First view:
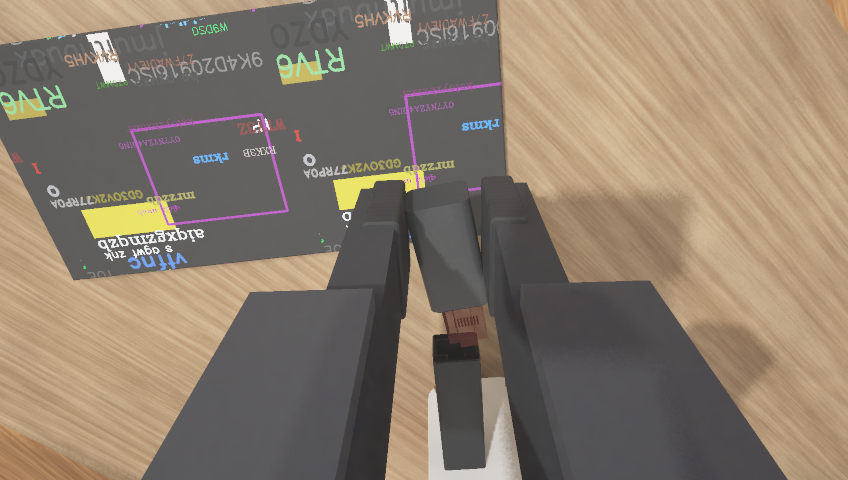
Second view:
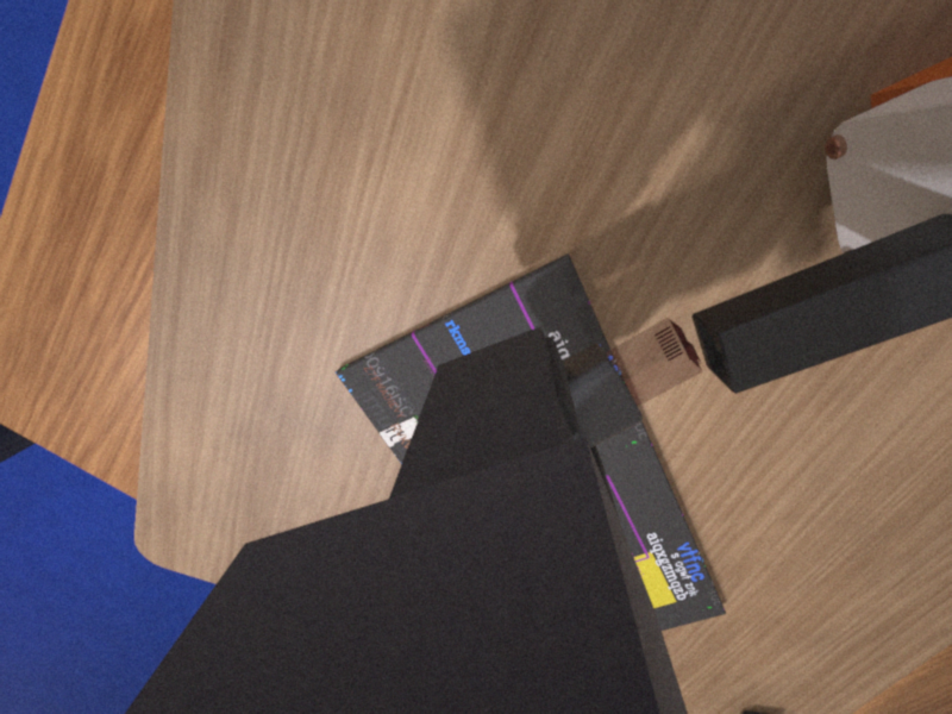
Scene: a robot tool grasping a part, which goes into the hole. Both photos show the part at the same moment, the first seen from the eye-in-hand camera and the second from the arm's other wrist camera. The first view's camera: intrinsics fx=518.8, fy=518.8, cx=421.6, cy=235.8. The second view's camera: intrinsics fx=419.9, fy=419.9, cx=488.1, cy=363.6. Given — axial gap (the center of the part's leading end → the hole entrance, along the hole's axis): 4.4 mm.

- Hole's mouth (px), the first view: [455, 346]
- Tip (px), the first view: [468, 334]
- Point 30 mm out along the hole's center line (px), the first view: [449, 264]
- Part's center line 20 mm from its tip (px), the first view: [456, 283]
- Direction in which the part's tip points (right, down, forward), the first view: [0.22, 0.84, 0.50]
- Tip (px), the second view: [685, 344]
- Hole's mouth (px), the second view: [711, 352]
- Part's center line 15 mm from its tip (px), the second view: [620, 379]
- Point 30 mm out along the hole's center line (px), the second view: [576, 403]
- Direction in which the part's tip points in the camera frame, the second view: [0.84, -0.50, -0.21]
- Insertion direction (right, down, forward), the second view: [0.90, -0.38, -0.22]
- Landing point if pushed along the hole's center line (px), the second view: [706, 335]
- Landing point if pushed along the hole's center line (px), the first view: [469, 345]

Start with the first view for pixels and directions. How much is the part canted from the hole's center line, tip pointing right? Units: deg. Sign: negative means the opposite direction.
7

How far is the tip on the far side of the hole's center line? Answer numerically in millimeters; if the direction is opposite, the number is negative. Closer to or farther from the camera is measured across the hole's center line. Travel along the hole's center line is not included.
0.0

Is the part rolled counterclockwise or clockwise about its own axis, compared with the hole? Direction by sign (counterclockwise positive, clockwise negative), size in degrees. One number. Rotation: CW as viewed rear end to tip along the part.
-1

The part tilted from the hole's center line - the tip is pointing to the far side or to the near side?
Far side

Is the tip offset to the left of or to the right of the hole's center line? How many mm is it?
Right, 4.2 mm

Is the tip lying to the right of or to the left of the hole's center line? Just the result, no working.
Right

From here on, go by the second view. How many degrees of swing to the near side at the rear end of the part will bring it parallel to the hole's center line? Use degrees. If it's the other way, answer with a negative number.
1

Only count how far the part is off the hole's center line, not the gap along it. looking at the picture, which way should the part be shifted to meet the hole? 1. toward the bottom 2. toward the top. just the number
1

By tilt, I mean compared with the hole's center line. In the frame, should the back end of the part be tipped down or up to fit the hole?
up
